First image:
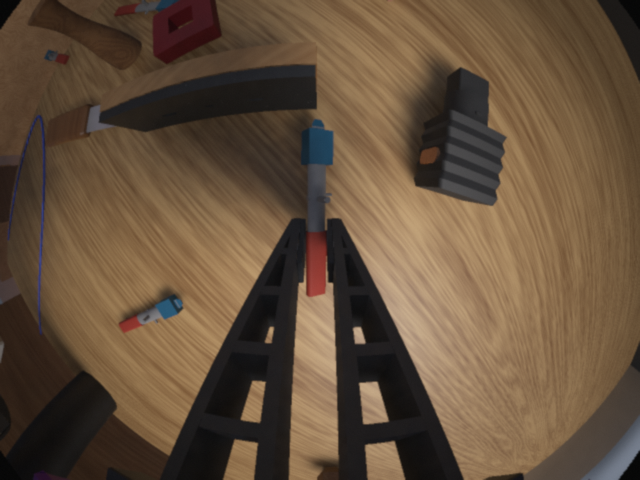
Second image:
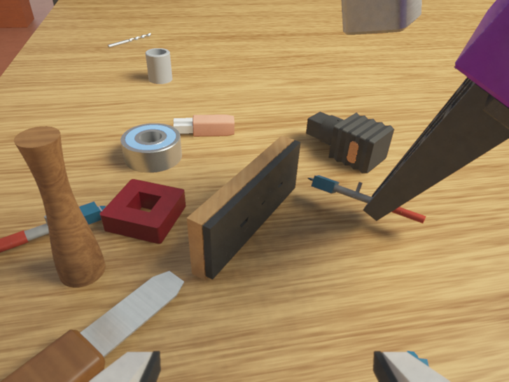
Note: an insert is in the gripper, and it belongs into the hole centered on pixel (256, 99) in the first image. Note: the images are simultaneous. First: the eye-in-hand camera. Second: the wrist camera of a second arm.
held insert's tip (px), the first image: [317, 119]
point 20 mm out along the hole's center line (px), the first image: [254, 148]
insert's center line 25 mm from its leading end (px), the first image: [316, 181]
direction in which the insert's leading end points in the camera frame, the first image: [0.01, -0.98, -0.22]
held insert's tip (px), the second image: [308, 178]
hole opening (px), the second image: [280, 184]
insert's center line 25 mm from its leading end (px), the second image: [345, 191]
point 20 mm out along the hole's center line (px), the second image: [311, 196]
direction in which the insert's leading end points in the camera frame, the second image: [-0.85, -0.34, 0.41]
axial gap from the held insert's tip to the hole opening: 7.9 mm
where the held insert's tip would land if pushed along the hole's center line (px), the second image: [297, 174]
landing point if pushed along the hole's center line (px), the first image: [317, 101]
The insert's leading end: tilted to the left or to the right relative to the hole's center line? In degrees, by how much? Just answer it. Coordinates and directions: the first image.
1° right
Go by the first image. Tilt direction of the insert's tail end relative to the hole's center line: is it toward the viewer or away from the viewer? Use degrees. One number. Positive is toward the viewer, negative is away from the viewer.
1
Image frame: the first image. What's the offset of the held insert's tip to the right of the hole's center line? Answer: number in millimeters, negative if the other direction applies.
24.0
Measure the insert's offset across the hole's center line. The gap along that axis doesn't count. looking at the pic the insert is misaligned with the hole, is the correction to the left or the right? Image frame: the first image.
to the left
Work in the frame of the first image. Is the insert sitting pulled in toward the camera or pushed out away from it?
Pushed out away from the camera, 2.6 mm.
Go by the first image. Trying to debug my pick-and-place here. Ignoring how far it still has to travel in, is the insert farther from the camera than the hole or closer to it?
Farther
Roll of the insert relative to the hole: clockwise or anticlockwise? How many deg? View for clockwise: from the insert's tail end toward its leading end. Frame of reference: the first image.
Hard to tell from this view: somewhere between 50° clockwise and 20° clockwise. A closer look or another angle would help.
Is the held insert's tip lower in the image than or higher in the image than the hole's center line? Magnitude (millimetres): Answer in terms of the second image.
9.8 mm higher
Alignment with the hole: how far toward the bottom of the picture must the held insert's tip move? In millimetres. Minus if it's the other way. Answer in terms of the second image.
9.8
